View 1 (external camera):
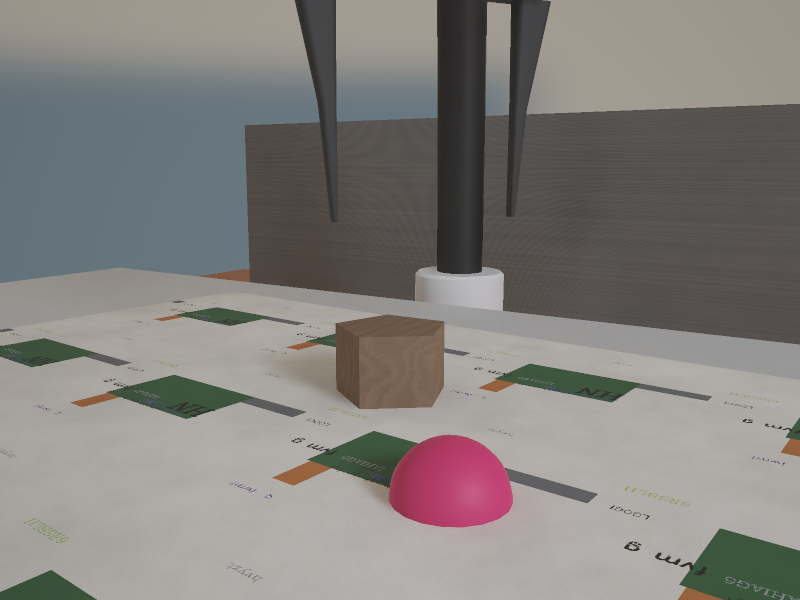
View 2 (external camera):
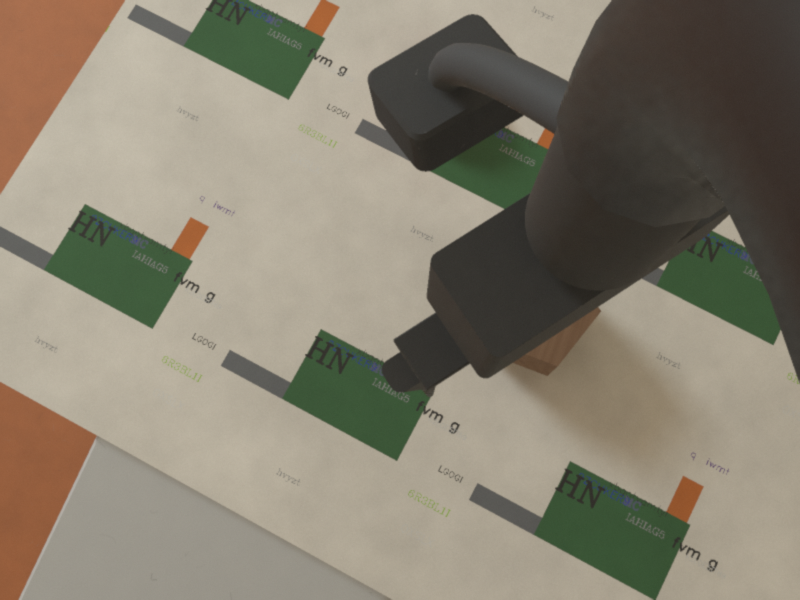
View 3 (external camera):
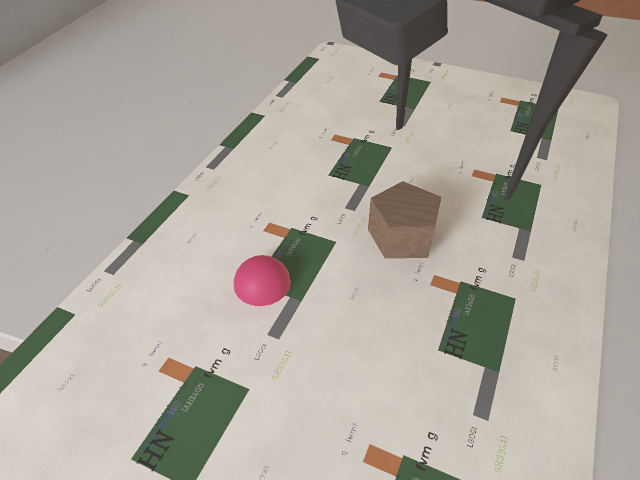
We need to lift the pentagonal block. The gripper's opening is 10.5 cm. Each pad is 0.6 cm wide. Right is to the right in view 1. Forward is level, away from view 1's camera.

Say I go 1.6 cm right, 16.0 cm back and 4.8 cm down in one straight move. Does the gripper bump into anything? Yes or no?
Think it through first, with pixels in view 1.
Path of the gripper's tip: [426, 219] to [487, 386]
Height above the table: 9.5 cm to 4.7 cm
Nothing is in the way.
Answer: No
